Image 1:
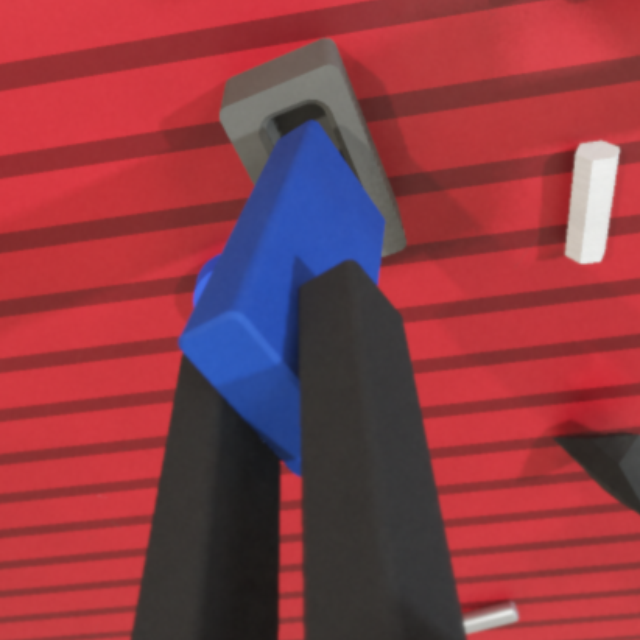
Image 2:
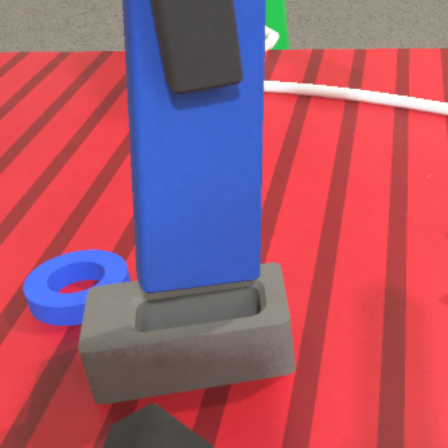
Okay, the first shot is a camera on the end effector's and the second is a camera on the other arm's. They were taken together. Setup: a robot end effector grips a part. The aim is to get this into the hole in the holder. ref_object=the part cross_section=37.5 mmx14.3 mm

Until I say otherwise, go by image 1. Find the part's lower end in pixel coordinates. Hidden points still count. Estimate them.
x=331, y=183

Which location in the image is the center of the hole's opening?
x=317, y=173

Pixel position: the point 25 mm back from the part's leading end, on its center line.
x=319, y=226

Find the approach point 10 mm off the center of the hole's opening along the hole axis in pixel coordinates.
x=318, y=189

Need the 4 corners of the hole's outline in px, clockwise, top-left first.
x=260, y=125, x=319, y=101, x=368, y=216, x=314, y=235

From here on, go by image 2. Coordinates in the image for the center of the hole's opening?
x=197, y=304

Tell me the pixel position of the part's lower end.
x=199, y=277

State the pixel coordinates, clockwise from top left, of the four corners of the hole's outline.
x=135, y=297, x=257, y=280, x=261, y=311, x=132, y=330

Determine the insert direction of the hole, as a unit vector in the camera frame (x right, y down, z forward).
[0.02, 0.83, 0.55]

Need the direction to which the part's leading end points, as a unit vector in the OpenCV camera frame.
[-0.09, 0.91, 0.41]

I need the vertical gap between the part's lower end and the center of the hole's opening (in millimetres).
14

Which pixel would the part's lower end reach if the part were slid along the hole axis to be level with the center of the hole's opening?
x=205, y=311

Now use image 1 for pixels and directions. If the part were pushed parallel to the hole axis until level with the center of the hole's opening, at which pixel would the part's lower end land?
x=329, y=160

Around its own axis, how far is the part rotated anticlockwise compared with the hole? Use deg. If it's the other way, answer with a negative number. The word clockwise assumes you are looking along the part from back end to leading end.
13

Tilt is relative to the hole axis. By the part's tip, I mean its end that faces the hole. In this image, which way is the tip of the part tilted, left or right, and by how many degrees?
Right, 9 degrees

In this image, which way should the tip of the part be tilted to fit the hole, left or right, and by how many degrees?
Left, 9 degrees

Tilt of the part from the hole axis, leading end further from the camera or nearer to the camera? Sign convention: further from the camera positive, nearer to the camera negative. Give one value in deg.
5

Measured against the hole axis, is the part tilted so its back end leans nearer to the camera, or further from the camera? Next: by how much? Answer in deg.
5 degrees nearer

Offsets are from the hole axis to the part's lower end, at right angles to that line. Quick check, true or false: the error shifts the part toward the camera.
True

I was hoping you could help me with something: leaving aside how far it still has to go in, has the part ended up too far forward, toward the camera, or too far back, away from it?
forward

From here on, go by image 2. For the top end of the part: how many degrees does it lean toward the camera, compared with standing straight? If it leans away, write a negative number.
-7°

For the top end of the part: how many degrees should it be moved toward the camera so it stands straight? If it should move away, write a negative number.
+7°
